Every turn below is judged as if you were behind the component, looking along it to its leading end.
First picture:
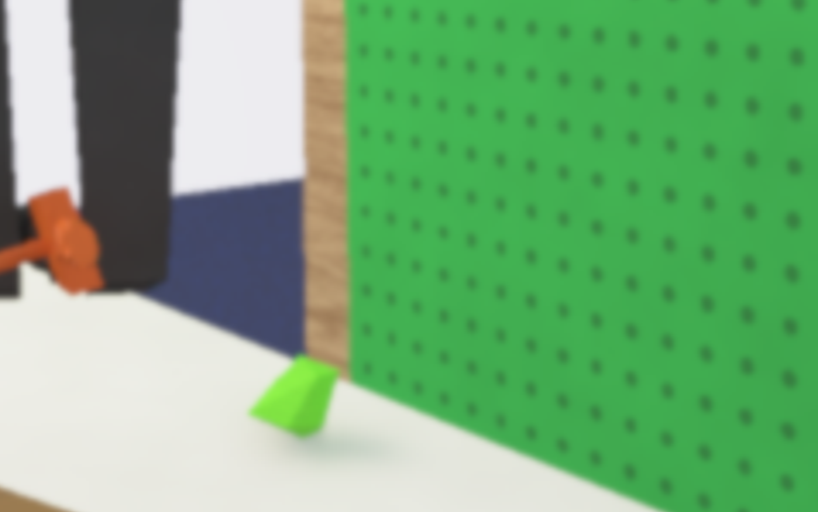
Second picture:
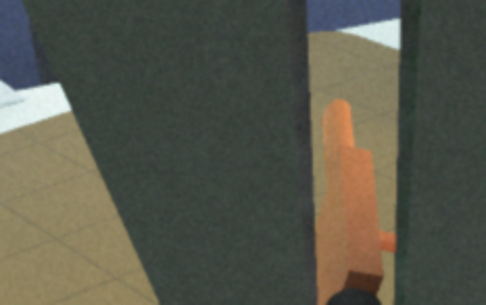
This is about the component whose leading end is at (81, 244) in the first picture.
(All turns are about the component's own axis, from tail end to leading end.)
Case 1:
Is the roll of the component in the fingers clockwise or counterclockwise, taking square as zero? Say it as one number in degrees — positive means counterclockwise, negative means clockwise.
-16.1
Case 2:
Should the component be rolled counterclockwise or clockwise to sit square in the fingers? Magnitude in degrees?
Counterclockwise, 16.1°
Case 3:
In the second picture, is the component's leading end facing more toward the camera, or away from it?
Away
